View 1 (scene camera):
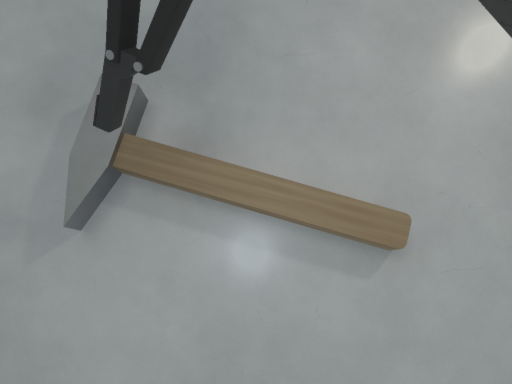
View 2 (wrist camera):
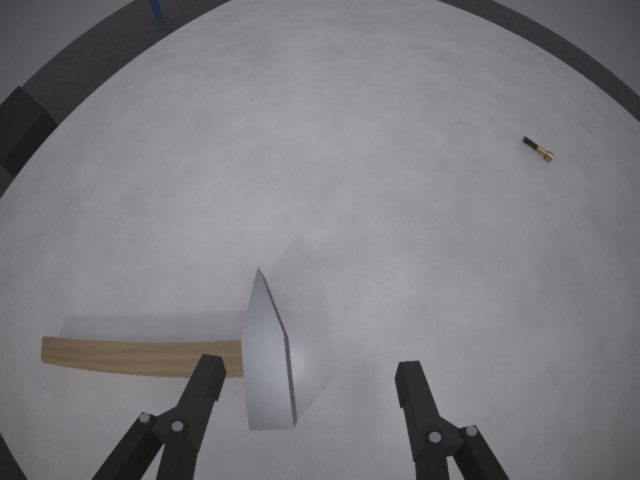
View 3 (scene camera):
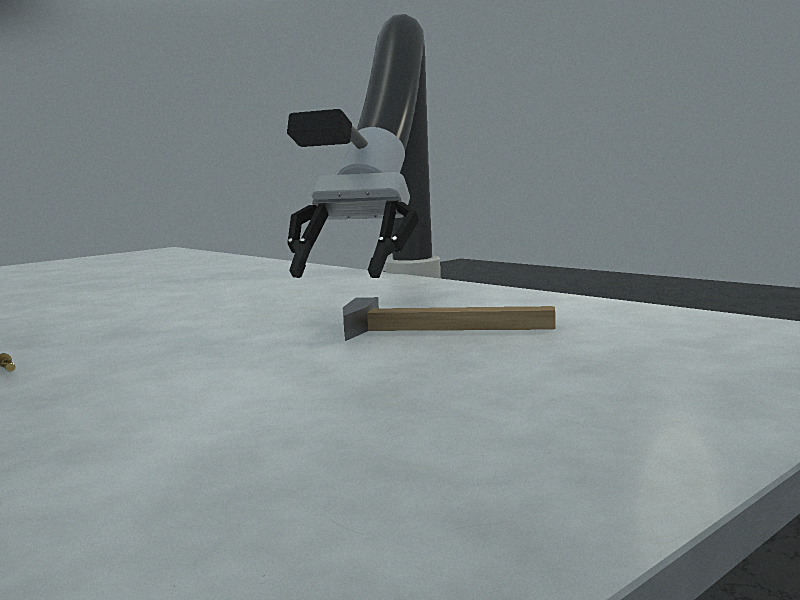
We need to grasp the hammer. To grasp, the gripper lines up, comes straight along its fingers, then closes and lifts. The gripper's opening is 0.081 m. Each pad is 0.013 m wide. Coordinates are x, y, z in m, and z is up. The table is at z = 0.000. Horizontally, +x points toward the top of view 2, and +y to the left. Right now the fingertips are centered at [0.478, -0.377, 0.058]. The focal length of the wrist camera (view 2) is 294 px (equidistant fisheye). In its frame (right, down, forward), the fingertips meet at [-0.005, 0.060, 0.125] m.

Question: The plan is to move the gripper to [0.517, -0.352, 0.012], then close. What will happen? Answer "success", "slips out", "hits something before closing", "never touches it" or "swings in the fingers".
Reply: success

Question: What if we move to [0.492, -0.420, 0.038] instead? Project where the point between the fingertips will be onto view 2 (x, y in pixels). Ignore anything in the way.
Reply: [390, 343]

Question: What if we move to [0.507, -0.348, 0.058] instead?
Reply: [250, 309]
